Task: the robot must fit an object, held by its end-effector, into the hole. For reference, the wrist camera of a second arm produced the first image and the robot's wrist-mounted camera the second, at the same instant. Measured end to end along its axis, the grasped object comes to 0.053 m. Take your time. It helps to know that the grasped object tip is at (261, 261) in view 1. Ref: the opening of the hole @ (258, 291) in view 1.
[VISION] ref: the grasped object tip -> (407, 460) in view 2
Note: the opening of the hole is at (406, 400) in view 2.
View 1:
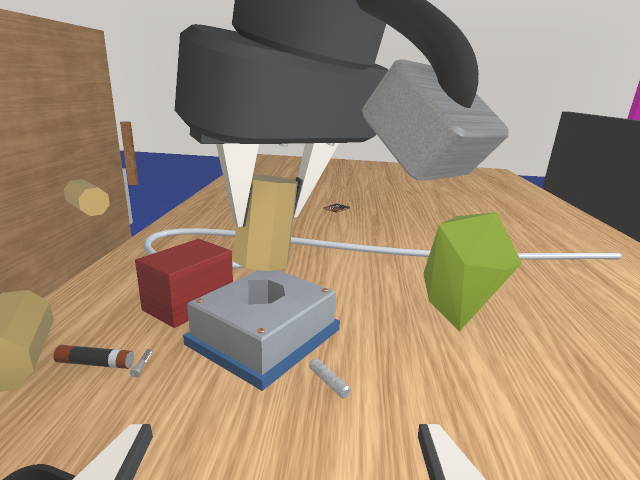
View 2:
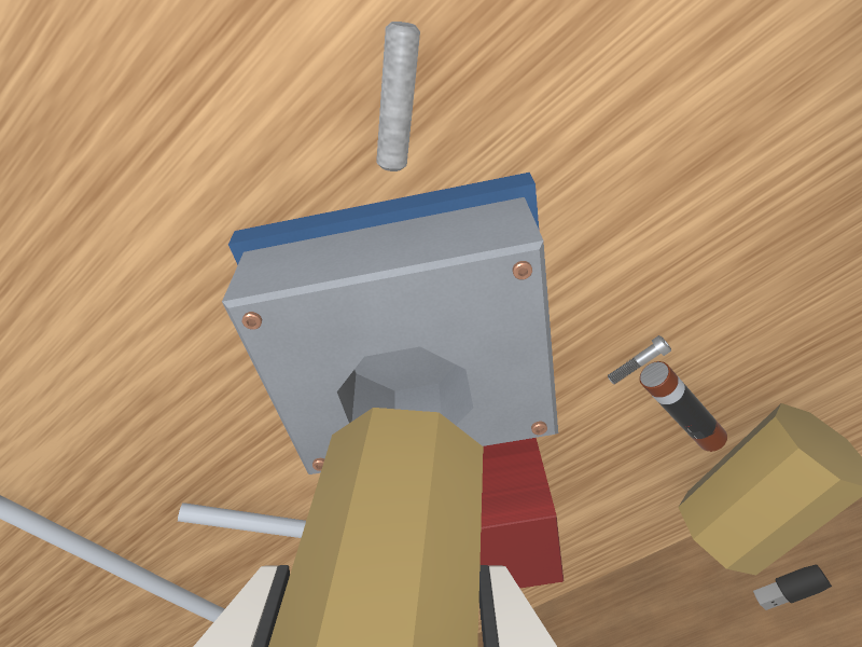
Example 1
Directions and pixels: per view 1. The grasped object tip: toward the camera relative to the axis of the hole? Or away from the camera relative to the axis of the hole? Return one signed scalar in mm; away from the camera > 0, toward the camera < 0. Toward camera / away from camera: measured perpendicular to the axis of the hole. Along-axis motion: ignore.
-2.4
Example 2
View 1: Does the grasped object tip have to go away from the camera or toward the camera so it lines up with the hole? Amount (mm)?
Away, 2.4 mm
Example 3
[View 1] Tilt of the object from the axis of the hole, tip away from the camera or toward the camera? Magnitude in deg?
Toward, 6.2°
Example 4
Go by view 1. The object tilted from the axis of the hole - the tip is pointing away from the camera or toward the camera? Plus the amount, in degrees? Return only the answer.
Toward, 6.2°
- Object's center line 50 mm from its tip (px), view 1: (269, 184)
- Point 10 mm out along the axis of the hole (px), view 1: (258, 277)
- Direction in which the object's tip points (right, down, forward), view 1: [-0.13, 0.96, 0.26]
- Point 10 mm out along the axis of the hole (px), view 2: (407, 428)
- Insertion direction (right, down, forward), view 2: [-0.05, -0.59, 0.80]
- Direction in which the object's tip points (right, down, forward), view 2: [0.10, -0.61, 0.78]
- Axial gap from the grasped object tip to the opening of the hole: 22.8 mm
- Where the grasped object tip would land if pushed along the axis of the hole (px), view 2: (406, 391)
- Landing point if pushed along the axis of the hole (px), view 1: (261, 292)
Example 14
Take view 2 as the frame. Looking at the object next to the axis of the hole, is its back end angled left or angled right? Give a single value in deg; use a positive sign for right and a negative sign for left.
-8.2
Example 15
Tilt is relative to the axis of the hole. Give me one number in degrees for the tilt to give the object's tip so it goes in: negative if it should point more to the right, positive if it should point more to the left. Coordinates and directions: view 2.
+8.2°
